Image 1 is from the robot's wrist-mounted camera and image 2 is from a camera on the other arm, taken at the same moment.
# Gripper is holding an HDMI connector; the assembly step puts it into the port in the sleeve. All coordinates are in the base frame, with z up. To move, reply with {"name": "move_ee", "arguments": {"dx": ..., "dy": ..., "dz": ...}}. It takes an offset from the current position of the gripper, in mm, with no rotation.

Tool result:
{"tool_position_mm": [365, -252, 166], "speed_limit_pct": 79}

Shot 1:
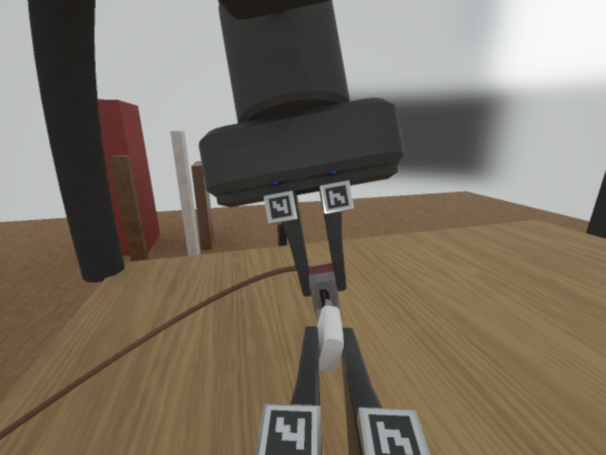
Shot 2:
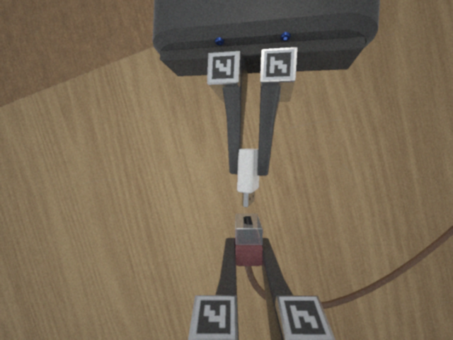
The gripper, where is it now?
[365, -252, 166]
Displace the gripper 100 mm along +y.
{"name": "move_ee", "arguments": {"dx": 0, "dy": 100, "dz": 0}}
